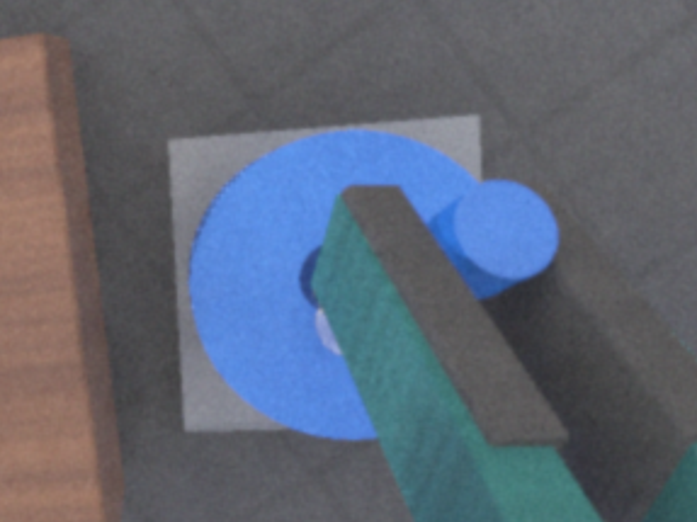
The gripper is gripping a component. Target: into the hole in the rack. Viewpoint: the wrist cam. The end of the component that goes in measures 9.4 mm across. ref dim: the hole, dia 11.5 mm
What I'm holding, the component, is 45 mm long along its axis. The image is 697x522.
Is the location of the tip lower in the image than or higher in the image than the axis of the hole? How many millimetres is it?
7.2 mm lower

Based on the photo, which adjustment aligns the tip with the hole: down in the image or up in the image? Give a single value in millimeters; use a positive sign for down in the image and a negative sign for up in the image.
-7.2

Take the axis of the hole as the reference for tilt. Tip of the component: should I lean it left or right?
Right.

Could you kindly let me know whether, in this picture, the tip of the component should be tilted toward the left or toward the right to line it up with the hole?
The tip should be tilted toward the right.

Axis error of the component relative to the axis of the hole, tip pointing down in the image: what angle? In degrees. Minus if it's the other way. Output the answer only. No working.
20

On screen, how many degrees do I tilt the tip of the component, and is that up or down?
20°, up
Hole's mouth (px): [338, 278]
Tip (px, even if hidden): [344, 327]
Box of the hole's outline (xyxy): [299, 241, 378, 315]
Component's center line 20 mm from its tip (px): [403, 291]
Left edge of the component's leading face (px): [316, 324]

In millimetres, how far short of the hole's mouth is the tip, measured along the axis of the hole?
Hard to tell from nearly end-on: about 0 to 10 mm. A look from the side would help.
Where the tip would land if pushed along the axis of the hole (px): [342, 325]
